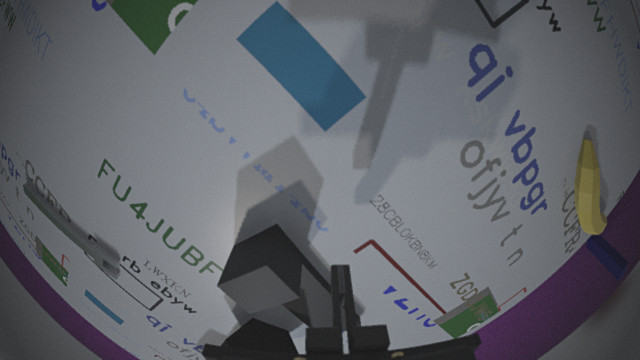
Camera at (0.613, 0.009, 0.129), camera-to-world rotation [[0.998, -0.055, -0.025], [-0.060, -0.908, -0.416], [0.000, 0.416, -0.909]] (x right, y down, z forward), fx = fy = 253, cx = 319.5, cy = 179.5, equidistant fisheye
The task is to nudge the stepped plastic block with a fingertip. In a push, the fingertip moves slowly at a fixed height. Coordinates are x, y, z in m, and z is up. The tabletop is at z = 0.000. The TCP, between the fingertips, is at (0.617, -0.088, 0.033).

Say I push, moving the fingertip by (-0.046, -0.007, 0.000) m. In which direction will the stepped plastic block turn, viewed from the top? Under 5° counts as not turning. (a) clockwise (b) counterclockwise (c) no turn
b

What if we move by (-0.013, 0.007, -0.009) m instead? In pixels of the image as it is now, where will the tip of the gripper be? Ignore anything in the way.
(314, 251)

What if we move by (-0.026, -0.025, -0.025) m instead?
(298, 272)

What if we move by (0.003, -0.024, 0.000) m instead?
(344, 298)
